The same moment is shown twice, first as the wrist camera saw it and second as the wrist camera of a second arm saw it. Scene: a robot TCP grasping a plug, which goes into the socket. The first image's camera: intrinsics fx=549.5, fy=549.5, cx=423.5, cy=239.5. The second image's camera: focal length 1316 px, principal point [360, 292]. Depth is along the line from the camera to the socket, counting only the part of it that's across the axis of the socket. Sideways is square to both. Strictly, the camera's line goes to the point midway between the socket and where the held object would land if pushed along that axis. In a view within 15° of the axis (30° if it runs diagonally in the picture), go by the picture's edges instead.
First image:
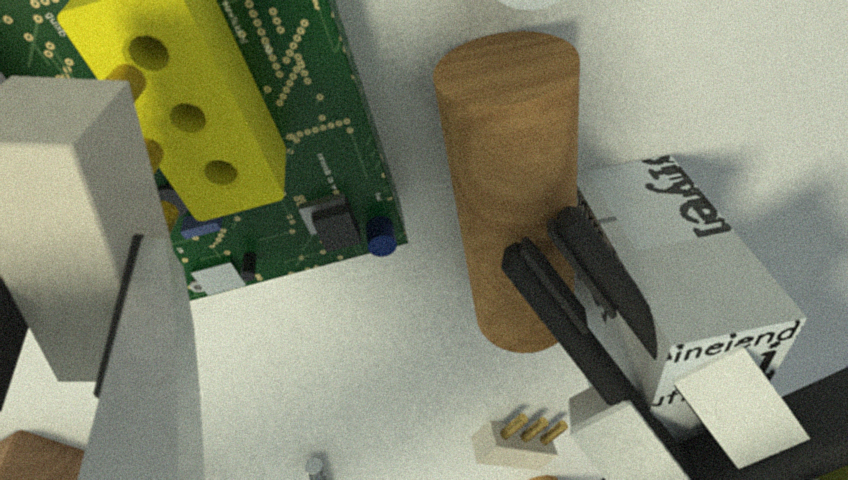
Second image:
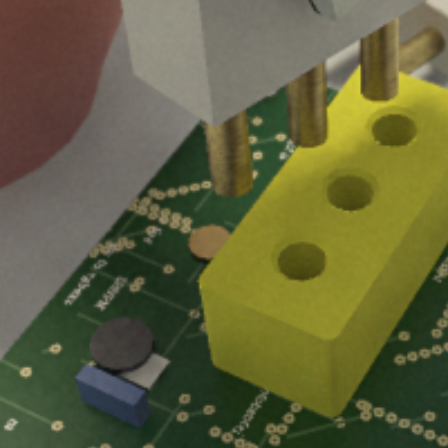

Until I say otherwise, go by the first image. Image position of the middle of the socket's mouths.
[187, 120]
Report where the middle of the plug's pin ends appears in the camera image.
[148, 151]
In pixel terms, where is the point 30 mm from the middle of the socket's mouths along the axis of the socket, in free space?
[152, 241]
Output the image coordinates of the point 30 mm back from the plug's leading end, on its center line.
[68, 276]
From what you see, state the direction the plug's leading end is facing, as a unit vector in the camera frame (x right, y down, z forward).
[-0.07, -0.62, 0.78]
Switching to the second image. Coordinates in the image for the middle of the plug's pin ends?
[308, 135]
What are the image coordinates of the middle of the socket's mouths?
[350, 189]
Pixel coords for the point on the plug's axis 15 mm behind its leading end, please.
[303, 29]
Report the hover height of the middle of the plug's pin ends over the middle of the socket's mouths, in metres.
0.0067 m
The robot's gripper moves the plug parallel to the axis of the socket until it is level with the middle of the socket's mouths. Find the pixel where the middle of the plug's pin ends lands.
[310, 173]
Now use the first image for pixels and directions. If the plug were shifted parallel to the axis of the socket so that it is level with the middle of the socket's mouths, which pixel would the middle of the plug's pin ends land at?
[156, 128]
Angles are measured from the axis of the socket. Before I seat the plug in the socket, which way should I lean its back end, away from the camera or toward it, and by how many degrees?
Away from the camera, by 2 degrees.
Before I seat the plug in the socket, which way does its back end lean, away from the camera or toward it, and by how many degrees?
Toward the camera, by 2 degrees.
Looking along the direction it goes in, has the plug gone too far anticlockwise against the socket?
No
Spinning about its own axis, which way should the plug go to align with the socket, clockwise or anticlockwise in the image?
It should go anticlockwise.
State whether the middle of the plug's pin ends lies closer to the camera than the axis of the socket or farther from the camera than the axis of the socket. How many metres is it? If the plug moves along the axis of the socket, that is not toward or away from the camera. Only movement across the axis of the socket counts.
Farther, 0.0037 m
